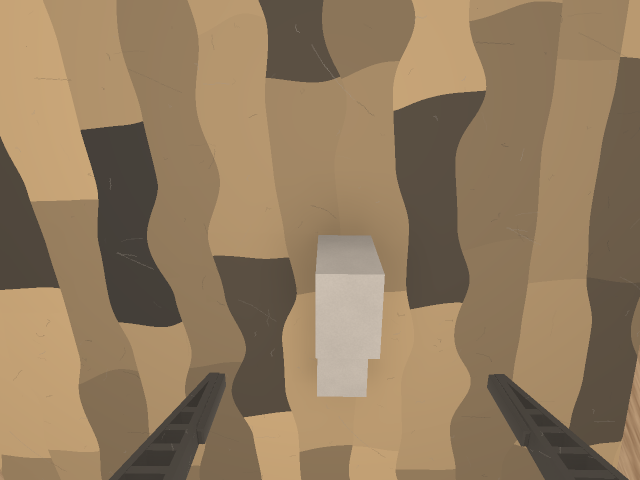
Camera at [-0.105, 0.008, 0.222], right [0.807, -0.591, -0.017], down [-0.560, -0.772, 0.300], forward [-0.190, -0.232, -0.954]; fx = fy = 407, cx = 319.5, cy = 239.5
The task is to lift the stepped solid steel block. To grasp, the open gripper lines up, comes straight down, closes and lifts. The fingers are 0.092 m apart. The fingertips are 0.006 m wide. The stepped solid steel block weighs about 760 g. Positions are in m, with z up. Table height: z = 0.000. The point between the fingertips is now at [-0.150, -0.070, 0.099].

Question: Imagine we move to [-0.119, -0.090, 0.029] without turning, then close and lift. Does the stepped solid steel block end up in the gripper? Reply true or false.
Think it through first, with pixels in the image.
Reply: Open fingertips: [329, 290] and [508, 290]
Their height above the table: 0.029 m
Way in: a finger hits the stepped solid steel block at [328, 312].
Answer: false

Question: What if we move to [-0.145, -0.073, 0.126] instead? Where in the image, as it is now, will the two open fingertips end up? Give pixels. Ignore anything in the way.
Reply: [223, 434] and [543, 436]

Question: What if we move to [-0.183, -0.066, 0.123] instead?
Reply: [118, 470] and [415, 473]

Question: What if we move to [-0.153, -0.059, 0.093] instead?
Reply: [202, 352] and [457, 353]

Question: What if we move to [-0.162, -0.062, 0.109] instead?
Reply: [174, 396] and [452, 398]

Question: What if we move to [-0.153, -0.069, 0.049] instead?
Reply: [244, 313] and [440, 313]

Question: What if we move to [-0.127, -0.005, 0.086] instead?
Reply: [162, 188] and [435, 187]

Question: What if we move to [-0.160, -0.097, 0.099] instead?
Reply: [250, 442] and [498, 444]
